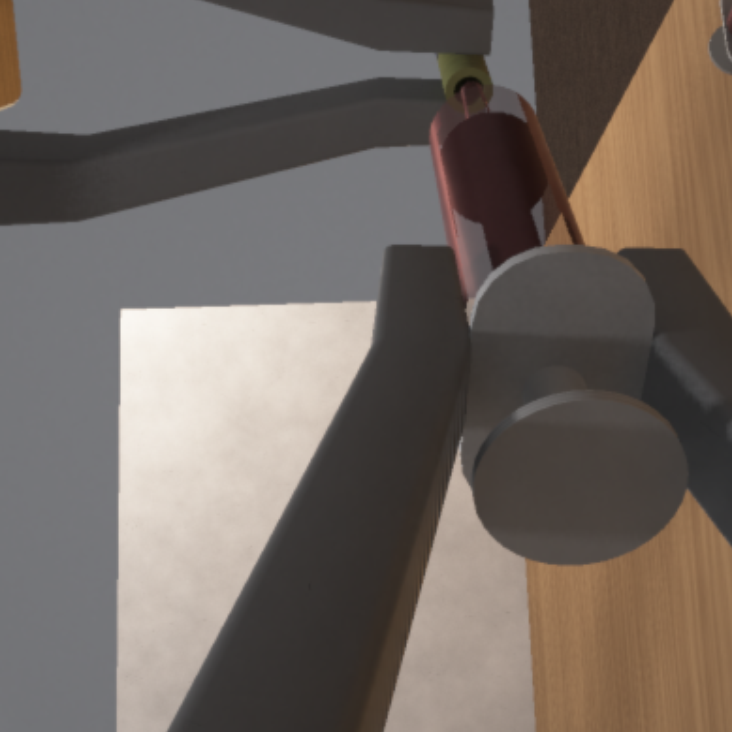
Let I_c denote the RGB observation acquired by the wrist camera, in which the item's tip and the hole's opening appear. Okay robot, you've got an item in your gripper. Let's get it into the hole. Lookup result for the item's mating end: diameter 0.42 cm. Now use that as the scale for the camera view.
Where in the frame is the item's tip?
[471, 91]
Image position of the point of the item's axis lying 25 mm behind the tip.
[489, 154]
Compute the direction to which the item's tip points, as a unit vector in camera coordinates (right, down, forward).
[0.01, -0.52, 0.85]
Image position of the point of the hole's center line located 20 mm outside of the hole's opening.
[481, 137]
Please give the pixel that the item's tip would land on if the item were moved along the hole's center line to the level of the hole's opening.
[466, 72]
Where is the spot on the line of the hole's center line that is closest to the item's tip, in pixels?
[474, 110]
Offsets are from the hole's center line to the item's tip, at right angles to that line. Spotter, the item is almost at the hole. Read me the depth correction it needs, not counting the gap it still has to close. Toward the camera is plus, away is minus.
-3.4 mm
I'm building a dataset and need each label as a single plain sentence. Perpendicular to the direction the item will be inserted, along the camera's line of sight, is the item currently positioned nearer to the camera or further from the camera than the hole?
It is positioned nearer to the camera.
